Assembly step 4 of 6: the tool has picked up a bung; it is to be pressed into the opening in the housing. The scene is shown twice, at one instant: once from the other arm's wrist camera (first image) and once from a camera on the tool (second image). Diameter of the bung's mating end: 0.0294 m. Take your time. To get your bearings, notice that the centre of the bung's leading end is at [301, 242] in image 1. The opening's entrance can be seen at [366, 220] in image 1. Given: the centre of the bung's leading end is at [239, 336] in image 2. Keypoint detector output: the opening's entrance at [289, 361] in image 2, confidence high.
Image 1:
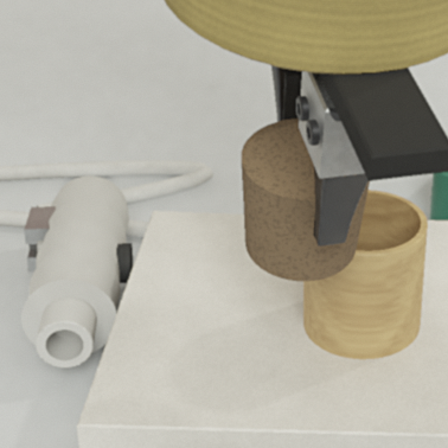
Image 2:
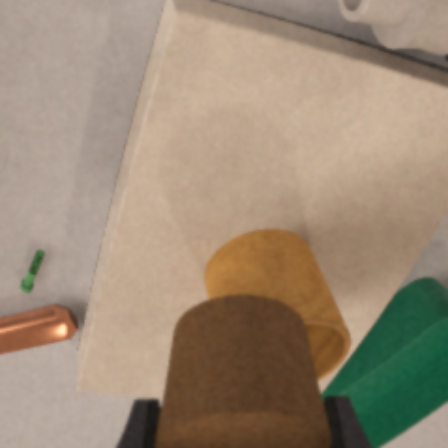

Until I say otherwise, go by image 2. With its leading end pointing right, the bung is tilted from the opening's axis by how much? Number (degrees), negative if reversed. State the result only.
+10
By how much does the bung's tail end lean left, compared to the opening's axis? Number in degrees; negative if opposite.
+10
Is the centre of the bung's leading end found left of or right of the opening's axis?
left
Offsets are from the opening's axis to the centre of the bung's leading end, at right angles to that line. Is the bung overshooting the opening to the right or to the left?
left
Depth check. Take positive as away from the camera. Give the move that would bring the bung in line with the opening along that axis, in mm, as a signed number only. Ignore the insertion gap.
+24.4
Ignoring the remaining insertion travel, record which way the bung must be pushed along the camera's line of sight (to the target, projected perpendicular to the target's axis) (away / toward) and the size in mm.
Away, 24.4 mm
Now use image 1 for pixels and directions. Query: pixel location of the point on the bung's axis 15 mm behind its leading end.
[304, 196]
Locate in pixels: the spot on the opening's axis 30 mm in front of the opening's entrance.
[370, 121]
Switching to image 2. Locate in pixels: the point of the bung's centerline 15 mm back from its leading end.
[241, 396]
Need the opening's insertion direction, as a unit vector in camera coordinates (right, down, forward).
[-0.17, -0.46, 0.87]
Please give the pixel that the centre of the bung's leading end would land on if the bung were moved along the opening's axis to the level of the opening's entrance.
[234, 316]
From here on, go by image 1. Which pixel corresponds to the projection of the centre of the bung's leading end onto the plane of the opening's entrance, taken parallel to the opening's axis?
[301, 261]
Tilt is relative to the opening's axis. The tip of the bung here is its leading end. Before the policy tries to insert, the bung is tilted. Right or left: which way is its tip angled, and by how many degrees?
Left, 3 degrees
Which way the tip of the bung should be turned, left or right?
It should be turned to the right.
